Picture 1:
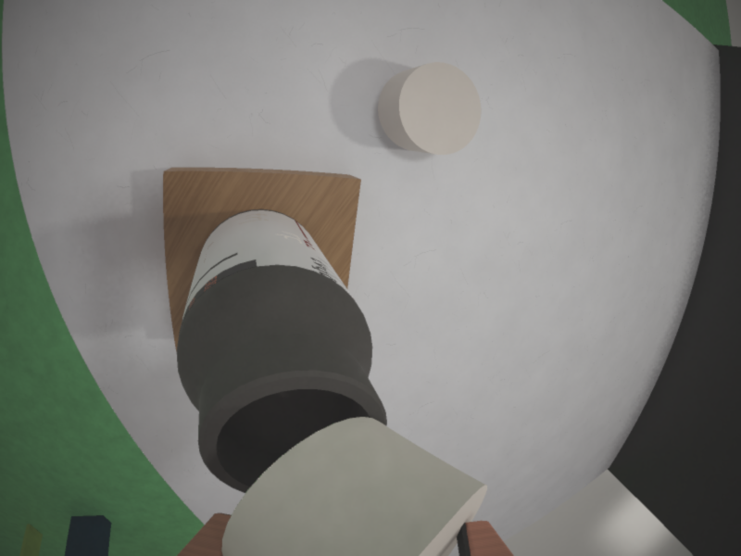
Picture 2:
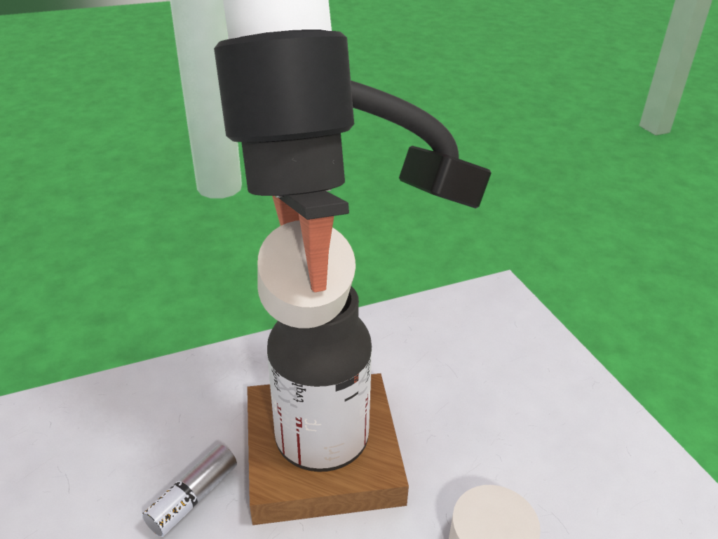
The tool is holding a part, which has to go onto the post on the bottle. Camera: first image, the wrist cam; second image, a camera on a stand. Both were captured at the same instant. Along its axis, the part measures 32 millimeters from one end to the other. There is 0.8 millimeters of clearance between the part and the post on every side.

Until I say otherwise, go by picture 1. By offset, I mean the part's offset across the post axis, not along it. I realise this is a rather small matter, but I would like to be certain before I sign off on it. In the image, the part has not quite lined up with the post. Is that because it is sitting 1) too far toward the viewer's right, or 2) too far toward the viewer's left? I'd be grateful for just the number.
1
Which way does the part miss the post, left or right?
right
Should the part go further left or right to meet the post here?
left
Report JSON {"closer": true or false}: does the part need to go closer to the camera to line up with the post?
{"closer": true}
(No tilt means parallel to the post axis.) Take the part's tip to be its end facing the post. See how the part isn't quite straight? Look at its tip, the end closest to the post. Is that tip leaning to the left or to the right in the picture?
Left
